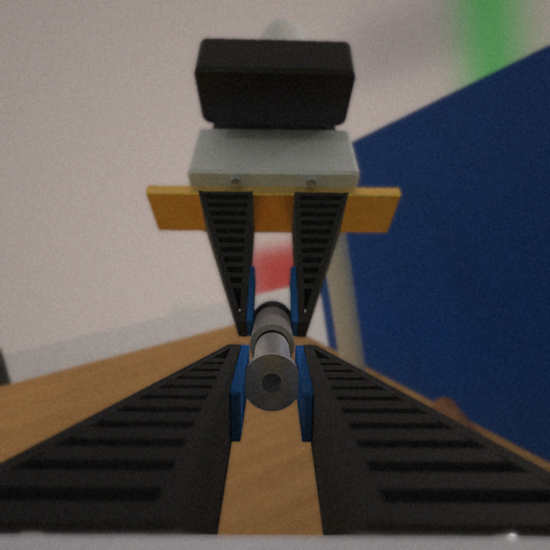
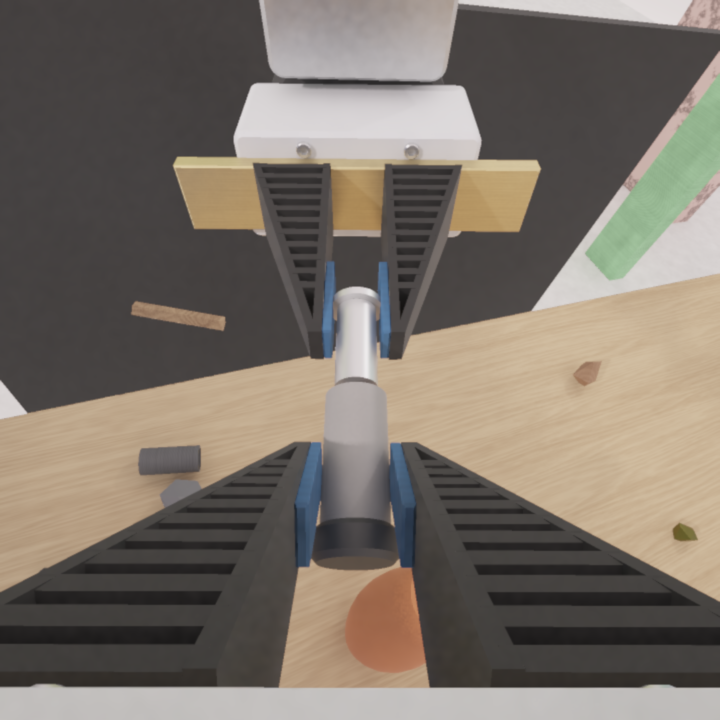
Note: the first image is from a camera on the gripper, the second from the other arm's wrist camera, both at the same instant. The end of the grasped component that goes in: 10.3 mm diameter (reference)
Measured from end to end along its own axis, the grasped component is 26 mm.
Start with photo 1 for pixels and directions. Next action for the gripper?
It's lined up and straight, so push it straight in.
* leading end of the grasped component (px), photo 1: (272, 348)
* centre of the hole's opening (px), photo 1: (272, 346)
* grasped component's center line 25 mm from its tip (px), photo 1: (271, 382)
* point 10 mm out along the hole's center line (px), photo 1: (272, 357)
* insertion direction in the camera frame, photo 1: [-0.01, -0.10, 1.00]
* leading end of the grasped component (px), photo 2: (356, 387)
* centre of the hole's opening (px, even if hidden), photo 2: (356, 397)
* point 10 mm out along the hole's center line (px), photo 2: (356, 361)
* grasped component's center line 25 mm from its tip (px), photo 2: (356, 306)
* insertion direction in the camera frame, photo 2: [0.00, 0.83, -0.55]
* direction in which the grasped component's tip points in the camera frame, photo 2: [0.00, 0.83, -0.56]
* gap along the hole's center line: 2.5 mm
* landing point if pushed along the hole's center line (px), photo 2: (356, 397)
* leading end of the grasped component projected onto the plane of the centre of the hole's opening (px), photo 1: (272, 346)

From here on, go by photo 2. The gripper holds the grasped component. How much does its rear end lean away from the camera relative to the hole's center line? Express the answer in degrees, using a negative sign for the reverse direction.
0
